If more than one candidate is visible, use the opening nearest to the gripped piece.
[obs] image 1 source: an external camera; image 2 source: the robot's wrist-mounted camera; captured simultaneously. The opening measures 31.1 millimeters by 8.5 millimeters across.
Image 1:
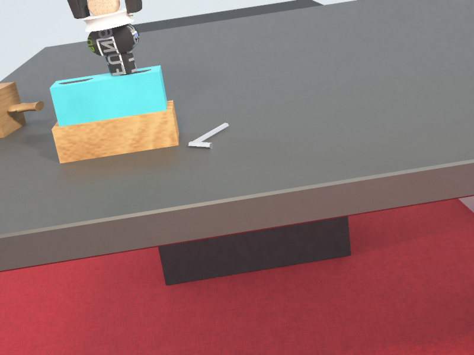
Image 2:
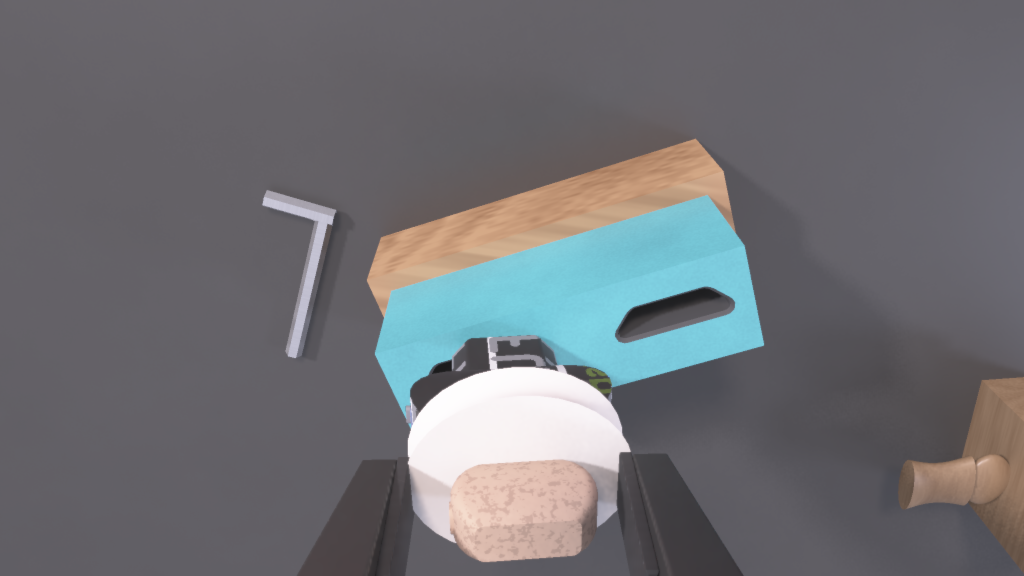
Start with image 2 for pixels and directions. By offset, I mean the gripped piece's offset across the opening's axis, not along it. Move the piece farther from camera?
Yes

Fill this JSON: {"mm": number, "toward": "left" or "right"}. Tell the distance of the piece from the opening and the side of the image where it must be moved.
{"mm": 7, "toward": "left"}

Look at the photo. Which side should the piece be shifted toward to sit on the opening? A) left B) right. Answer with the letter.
A

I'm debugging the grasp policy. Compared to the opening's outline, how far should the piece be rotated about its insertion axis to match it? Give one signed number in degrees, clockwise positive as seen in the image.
-17°

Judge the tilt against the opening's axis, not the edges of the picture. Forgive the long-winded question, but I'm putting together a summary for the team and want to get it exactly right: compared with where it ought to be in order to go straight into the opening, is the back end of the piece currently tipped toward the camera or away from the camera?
Toward

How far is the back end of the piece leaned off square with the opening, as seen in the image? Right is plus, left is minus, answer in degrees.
3°

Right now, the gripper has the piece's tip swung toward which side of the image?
Left

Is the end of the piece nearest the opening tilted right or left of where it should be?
left
